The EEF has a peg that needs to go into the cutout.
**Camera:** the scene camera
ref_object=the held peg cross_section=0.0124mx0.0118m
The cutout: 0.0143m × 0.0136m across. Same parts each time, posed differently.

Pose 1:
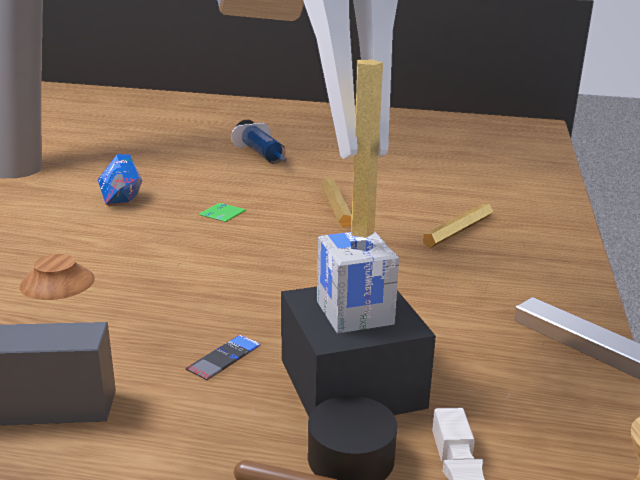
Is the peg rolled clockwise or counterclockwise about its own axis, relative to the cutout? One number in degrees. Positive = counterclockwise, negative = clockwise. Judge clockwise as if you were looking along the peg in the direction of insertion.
0

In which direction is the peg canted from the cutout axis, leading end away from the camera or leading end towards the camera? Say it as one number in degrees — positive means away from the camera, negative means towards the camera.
0
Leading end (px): (361, 233)
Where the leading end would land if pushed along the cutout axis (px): (361, 245)
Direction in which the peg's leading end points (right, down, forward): [-0.02, 0.91, 0.42]

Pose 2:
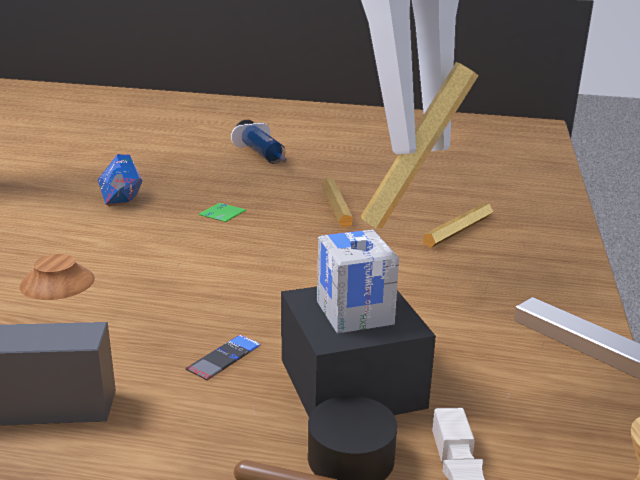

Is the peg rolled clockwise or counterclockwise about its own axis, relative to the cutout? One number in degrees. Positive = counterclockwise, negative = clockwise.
1

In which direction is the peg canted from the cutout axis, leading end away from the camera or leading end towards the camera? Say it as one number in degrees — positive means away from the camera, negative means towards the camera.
-12
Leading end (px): (370, 222)
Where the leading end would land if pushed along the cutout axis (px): (369, 252)
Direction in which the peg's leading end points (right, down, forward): [-0.51, 0.83, 0.22]

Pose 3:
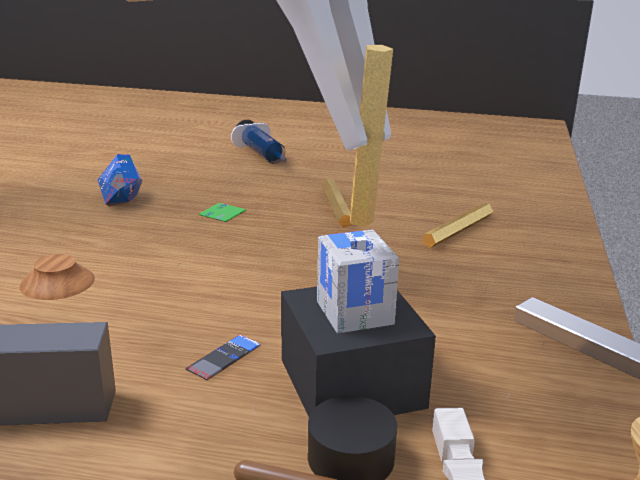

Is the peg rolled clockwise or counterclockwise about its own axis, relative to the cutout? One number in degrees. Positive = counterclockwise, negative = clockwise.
1

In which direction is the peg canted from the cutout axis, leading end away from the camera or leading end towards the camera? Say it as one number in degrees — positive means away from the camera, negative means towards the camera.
3
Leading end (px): (360, 221)
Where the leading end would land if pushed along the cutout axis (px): (359, 248)
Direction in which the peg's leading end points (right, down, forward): [-0.07, 0.88, 0.47]
